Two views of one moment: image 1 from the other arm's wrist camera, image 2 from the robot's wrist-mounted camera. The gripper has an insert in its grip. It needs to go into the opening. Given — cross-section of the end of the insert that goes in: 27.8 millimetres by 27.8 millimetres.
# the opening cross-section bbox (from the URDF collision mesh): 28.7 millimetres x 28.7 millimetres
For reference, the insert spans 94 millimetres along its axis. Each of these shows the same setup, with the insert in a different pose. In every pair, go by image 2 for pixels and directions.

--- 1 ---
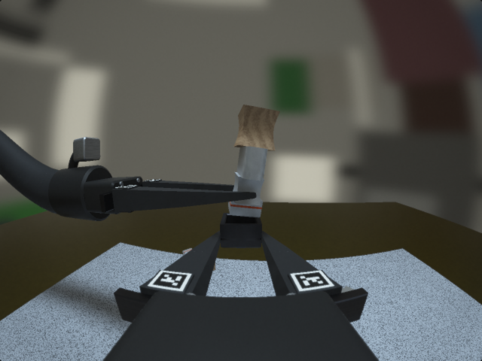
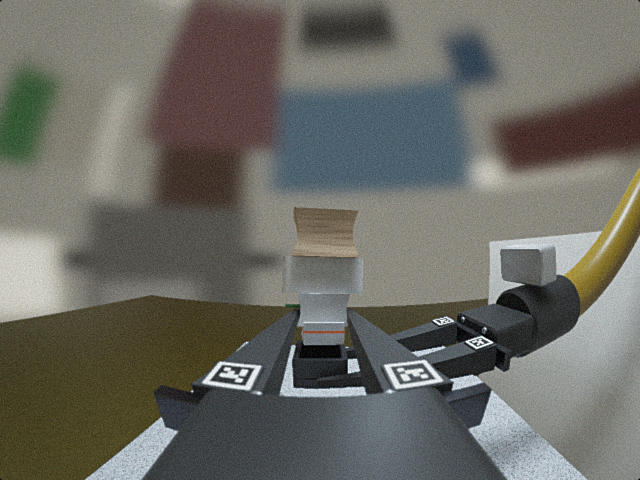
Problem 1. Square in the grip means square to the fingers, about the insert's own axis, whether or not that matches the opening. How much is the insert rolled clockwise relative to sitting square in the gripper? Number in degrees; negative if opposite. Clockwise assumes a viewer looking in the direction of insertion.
-7

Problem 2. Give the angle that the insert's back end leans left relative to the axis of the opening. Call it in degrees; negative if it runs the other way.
-2

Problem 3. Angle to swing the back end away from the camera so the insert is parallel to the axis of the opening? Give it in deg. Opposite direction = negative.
-8

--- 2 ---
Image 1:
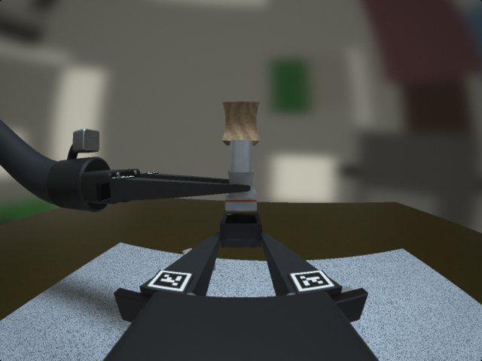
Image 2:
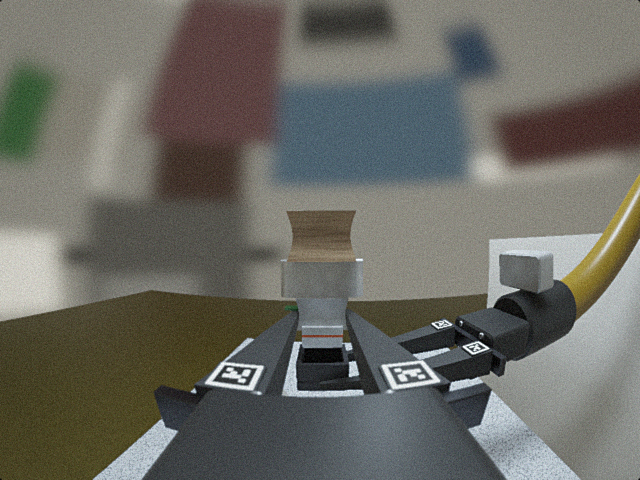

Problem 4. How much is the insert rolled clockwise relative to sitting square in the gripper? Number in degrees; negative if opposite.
0

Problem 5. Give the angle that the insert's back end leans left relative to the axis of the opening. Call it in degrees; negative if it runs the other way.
0

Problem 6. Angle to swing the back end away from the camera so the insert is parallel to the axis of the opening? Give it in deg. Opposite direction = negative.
0
